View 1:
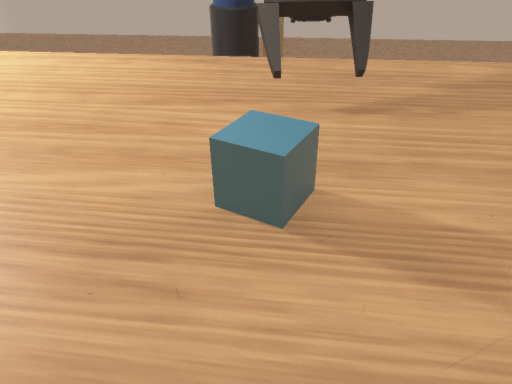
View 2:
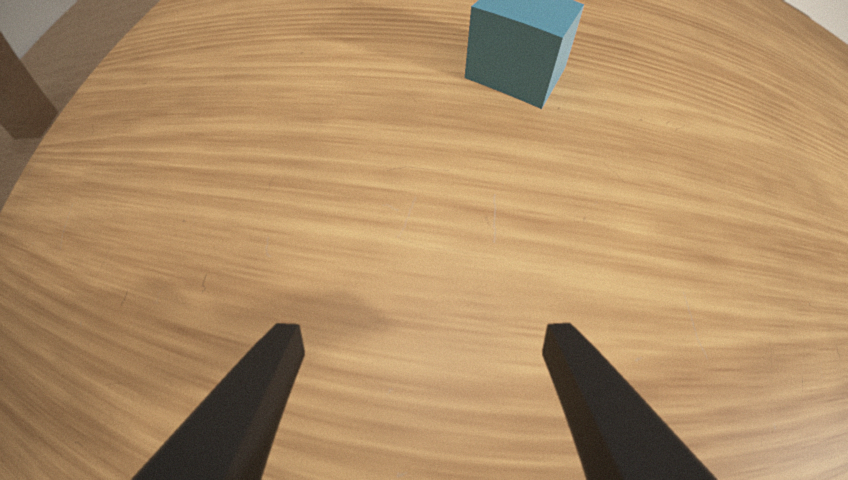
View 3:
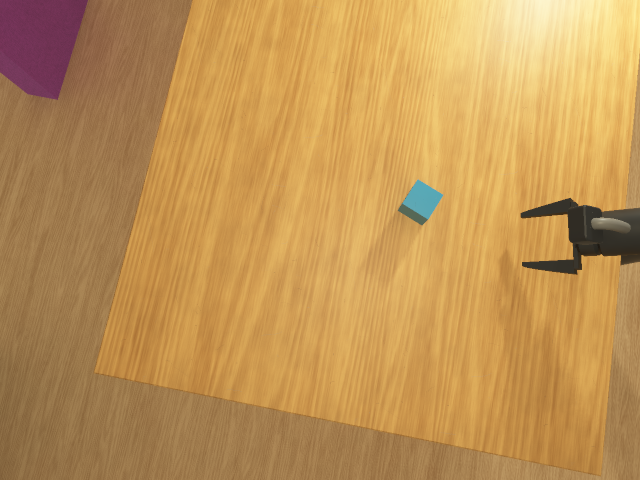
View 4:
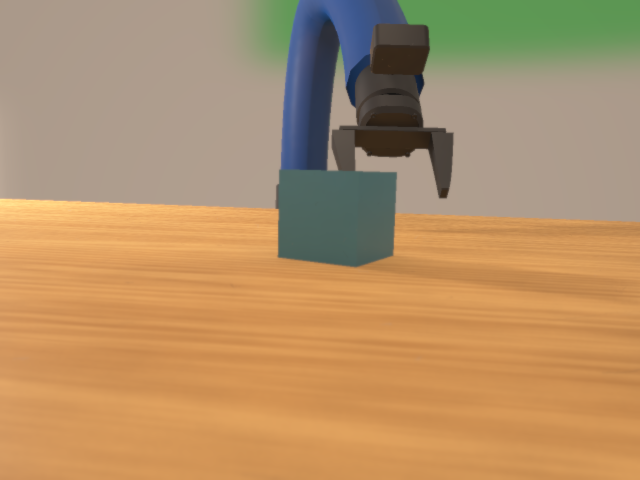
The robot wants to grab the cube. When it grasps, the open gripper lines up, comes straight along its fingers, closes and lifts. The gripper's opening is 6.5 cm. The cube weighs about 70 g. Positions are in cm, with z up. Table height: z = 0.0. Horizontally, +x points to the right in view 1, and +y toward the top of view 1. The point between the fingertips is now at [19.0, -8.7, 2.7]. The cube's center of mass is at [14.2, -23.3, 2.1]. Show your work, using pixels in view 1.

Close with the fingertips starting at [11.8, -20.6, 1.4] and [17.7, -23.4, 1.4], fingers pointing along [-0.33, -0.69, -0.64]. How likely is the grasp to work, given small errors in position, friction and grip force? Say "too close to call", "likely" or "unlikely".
Open fingertips: [226, 155] and [327, 177]
Their height above the table: 1.4 cm
Way in: clear.
The fingers overlap it by 1.5 cm from their tips.
Width at the pads: 4.2 cm
Once gripped, the pads press on it head-on.
Weight: about 70 g
Center of mass: [266, 165]
The pads can hold that.
Answer: likely
